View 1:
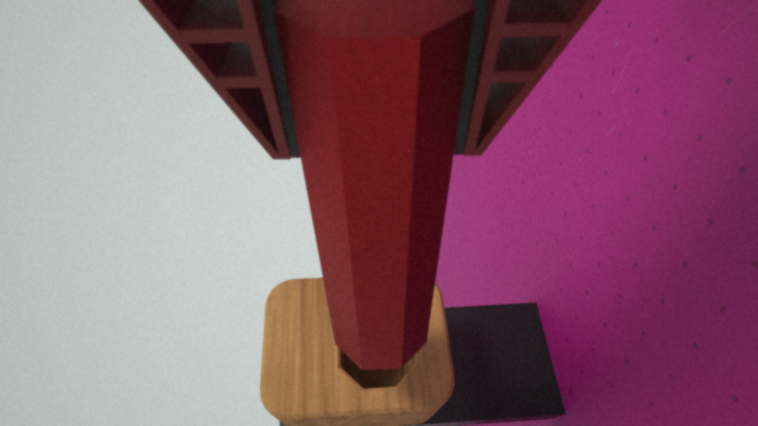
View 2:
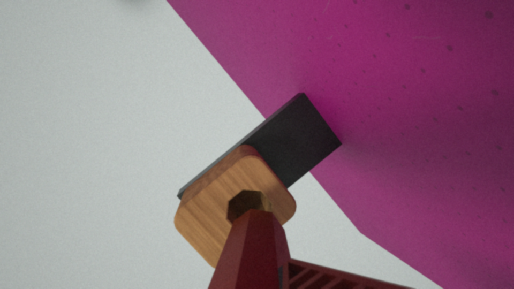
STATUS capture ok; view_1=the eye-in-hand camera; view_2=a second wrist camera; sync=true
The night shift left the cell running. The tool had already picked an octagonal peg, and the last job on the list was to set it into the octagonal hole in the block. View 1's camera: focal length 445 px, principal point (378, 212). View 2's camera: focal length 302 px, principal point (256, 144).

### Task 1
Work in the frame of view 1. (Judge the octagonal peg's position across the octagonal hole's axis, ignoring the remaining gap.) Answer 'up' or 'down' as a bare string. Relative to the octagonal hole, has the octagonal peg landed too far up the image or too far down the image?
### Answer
down

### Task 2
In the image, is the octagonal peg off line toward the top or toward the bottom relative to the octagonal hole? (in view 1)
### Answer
Toward the bottom

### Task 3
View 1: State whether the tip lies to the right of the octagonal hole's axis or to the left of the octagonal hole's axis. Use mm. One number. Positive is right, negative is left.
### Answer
+0.2

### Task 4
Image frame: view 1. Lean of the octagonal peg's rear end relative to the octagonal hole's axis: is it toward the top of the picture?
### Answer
yes

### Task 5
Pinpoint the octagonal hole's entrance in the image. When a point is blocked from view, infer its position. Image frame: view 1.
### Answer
(377, 348)

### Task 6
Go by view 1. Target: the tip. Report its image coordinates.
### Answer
(380, 325)

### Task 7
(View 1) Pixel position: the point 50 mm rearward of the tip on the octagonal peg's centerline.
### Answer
(378, 231)

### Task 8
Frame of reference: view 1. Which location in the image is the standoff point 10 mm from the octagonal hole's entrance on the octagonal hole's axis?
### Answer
(377, 341)

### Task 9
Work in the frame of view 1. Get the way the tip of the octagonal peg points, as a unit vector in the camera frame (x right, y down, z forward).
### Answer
[0.01, 0.68, 0.74]

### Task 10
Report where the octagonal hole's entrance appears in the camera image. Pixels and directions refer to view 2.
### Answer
(249, 211)

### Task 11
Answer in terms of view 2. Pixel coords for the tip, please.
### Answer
(257, 235)

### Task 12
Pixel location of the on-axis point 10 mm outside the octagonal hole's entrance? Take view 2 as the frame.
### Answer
(251, 217)

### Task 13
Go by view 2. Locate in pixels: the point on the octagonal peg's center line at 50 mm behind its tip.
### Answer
(254, 272)

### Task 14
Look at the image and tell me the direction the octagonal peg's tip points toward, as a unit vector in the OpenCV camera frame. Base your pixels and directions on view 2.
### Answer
[0.03, -0.01, 1.00]

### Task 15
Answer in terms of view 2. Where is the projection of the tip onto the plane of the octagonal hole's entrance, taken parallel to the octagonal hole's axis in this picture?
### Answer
(251, 213)

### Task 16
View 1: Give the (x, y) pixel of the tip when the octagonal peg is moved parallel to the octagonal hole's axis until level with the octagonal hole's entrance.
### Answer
(377, 352)

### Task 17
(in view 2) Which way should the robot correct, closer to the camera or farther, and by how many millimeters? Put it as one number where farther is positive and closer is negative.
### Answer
-1.5 mm

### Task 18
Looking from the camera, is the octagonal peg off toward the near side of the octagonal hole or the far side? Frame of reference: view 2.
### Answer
Far side
